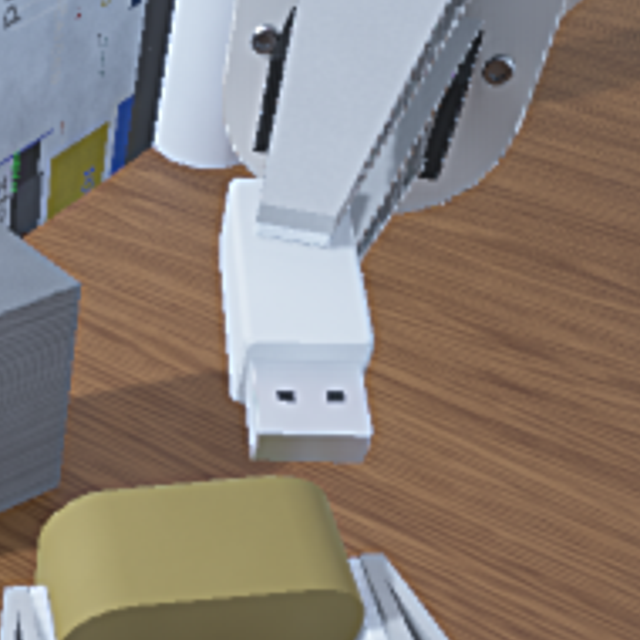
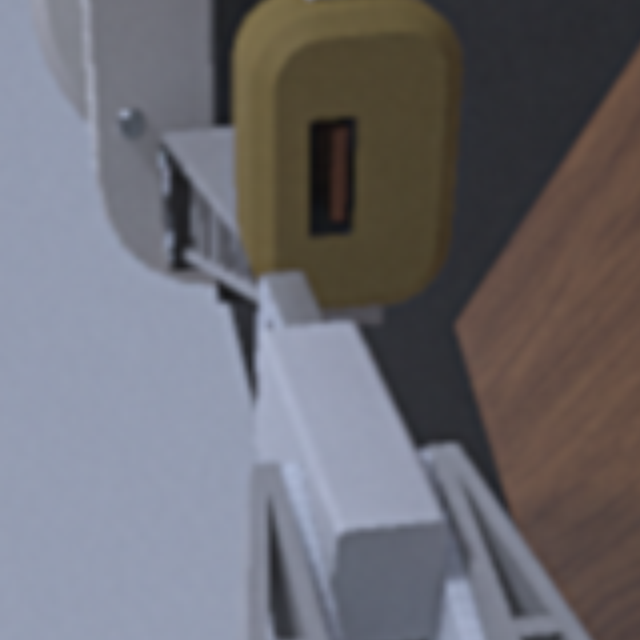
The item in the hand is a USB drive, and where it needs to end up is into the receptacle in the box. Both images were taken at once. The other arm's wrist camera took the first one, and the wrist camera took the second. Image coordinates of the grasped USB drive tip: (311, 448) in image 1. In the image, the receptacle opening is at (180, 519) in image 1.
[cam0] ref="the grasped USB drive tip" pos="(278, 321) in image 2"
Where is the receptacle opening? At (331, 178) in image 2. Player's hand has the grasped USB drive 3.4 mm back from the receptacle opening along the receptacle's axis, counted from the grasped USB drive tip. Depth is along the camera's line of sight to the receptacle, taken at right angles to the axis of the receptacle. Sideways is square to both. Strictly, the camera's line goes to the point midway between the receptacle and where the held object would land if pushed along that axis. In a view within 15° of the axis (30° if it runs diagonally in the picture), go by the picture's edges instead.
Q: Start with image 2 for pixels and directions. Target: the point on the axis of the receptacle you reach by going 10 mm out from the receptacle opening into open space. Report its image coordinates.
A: (349, 206)

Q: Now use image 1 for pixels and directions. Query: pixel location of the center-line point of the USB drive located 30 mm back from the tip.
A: (288, 276)

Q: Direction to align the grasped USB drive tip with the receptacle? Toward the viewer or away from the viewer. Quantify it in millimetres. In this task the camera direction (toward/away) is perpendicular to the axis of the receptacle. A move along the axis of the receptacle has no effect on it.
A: away, 0.5 mm

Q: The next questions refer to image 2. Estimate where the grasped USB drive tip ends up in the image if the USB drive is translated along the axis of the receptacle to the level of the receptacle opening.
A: (274, 310)

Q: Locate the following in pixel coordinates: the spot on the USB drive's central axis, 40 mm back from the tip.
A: (373, 559)

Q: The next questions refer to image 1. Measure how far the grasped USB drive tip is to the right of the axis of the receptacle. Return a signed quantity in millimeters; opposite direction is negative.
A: 15.2

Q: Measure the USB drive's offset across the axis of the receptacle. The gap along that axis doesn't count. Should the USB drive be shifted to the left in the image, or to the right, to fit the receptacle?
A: It should be shifted to the left.

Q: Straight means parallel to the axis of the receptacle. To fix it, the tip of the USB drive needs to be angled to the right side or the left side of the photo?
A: It needs to be angled to the right side.

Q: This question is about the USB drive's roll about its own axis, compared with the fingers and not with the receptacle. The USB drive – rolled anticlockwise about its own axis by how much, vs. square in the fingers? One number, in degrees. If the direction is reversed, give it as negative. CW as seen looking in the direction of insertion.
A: 0.0

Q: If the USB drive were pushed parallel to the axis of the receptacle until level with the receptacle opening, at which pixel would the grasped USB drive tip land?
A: (319, 471)

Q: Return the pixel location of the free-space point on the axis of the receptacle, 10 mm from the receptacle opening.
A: (163, 451)

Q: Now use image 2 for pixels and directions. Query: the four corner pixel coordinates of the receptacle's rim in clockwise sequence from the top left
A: (308, 119), (358, 115), (354, 234), (306, 238)

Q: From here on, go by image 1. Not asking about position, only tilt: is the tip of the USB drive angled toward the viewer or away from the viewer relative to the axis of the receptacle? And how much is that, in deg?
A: toward, 7.4 deg

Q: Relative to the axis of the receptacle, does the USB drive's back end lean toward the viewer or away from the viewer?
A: away
